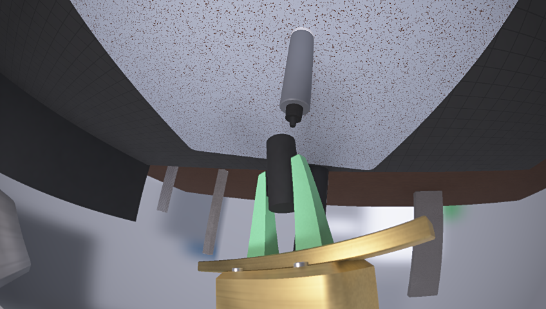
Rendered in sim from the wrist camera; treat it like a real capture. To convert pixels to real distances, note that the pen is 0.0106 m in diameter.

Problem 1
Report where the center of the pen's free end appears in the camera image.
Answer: [292, 126]
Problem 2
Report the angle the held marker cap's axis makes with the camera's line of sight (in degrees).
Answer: 54 degrees
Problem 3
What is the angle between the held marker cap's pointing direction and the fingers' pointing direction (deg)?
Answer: 0 degrees
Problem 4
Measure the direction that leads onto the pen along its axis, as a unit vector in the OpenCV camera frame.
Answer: [0.14, -0.92, 0.36]
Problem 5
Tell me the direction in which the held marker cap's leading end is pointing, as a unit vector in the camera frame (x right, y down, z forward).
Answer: [-0.05, -0.84, 0.54]
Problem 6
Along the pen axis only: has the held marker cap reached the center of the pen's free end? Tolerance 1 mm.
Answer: No
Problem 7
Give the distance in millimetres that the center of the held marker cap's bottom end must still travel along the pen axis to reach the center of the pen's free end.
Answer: 12 mm
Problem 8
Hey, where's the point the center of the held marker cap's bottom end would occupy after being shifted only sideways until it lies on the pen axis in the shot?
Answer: [290, 144]
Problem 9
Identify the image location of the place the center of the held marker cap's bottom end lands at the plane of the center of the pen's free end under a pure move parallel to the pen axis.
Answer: [283, 123]
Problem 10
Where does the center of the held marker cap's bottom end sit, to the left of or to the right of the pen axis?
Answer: Left
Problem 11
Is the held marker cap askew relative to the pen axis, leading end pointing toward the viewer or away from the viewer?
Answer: Away
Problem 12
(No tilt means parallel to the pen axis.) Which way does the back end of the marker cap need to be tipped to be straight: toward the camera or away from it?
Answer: The back end needs to be tipped away from the camera.
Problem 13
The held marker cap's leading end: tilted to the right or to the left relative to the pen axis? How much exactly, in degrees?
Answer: Left, 11 degrees
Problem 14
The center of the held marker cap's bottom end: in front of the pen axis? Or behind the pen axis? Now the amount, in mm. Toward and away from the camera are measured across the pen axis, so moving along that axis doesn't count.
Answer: In front, 1 mm
